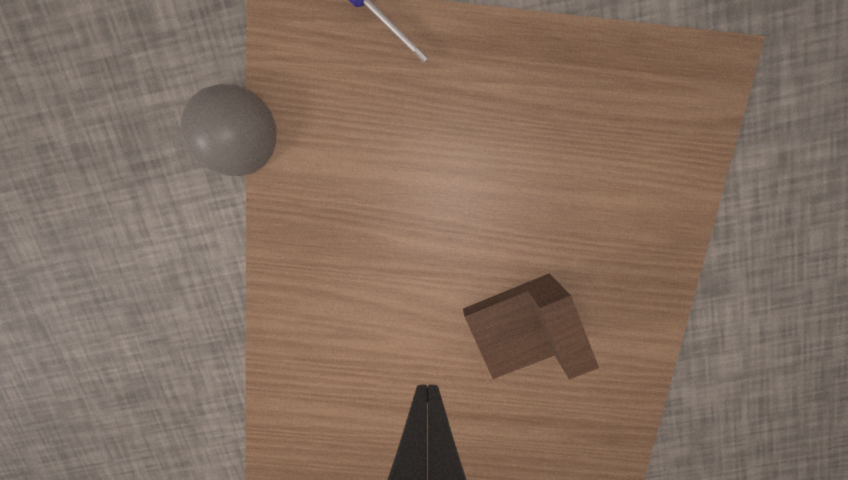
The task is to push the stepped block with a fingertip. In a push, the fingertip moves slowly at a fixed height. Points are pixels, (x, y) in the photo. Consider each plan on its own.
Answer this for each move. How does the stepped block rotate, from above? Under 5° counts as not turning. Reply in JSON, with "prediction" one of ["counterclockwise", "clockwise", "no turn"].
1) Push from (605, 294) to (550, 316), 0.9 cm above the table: {"prediction": "no turn"}
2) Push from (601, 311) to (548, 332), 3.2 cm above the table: {"prediction": "no turn"}
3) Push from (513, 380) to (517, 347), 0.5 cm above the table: {"prediction": "clockwise"}
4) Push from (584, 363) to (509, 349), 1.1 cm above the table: {"prediction": "clockwise"}
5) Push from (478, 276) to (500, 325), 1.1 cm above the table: {"prediction": "counterclockwise"}
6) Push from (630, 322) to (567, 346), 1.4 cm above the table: {"prediction": "clockwise"}
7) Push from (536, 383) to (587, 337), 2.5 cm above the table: {"prediction": "counterclockwise"}
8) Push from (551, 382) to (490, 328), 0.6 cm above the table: {"prediction": "clockwise"}
